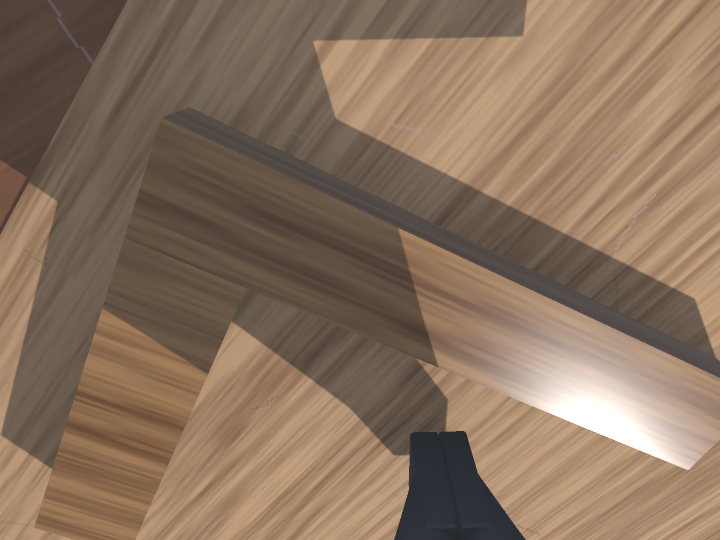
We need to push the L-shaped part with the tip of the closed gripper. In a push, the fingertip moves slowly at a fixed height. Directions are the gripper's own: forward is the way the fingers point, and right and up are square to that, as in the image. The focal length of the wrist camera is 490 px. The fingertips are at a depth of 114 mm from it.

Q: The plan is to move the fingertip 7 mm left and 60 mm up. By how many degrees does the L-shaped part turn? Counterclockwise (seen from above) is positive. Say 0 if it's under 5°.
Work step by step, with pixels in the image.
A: The push goes from (436, 458) to (412, 212).
In the image, it goes mostly up.
The center of mass is at (331, 344). Projected to the push's height, it's at (332, 338).
The push's line passes right of the center of mass.
Pushing up, right of the center of mass, turns it counterclockwise.
Answer: 28
